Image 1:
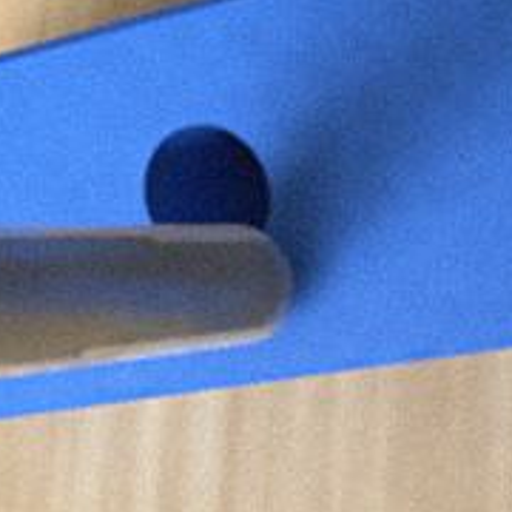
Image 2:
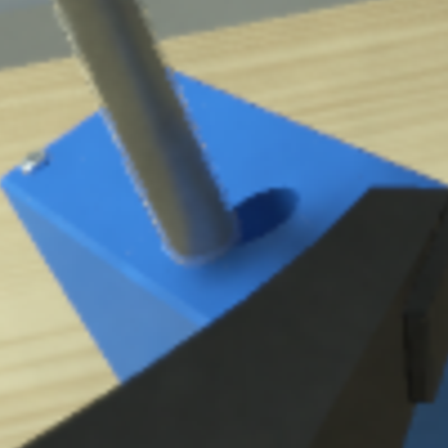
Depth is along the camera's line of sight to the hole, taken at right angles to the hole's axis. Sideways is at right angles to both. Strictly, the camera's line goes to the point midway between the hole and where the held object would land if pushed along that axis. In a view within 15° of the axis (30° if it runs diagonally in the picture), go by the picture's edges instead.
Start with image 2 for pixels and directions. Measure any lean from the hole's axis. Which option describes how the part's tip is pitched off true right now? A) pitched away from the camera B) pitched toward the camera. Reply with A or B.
A
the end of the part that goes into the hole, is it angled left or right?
left
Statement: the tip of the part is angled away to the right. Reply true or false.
false
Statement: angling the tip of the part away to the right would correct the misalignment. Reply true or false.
true
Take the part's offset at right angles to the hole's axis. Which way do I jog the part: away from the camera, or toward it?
away
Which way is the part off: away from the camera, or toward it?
toward
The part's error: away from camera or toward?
Toward the camera.
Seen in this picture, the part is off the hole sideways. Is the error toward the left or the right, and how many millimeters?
Toward the left, 6.8 mm
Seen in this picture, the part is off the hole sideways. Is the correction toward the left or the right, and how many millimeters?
Toward the right, 6.8 mm
